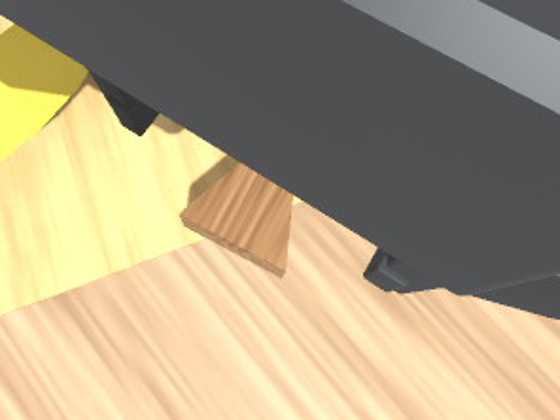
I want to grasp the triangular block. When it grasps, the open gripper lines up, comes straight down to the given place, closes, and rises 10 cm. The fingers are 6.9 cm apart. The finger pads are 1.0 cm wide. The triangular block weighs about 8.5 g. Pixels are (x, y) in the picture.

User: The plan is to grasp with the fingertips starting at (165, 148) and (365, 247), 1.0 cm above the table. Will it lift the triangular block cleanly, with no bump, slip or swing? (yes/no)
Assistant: yes
